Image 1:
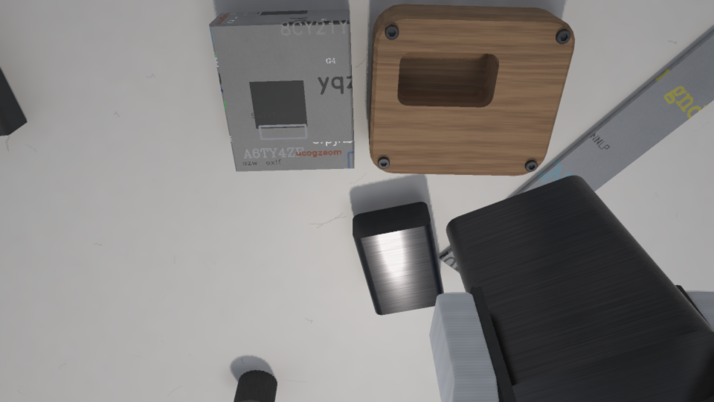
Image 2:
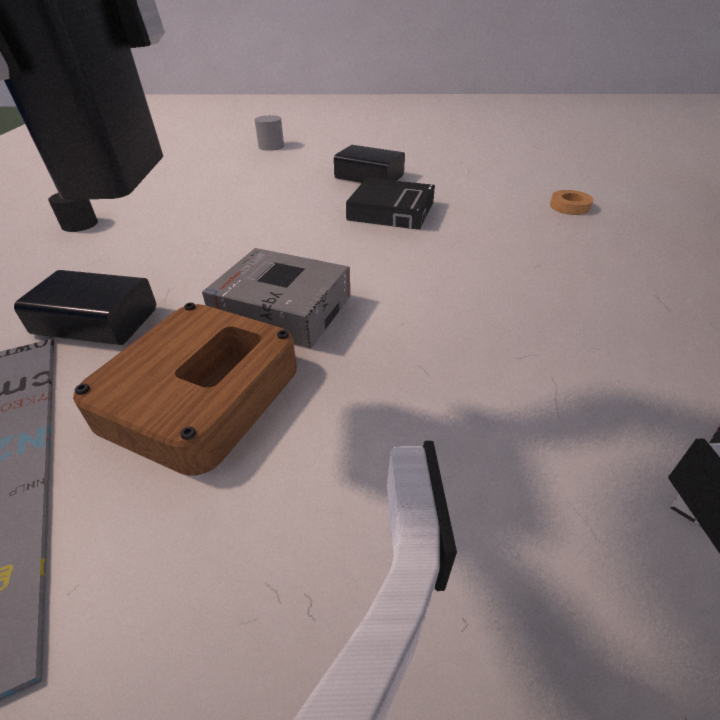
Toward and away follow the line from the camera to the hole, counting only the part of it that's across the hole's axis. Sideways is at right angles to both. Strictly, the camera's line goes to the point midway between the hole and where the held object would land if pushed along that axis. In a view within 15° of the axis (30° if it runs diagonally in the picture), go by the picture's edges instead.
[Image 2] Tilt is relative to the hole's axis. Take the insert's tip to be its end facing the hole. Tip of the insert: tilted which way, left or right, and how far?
2° to the right
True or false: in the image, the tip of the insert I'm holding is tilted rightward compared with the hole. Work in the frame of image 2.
True
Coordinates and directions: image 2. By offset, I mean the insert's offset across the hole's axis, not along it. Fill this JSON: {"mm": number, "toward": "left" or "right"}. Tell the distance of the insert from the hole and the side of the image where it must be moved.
{"mm": 14, "toward": "right"}
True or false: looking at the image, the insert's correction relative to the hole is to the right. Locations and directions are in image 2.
True
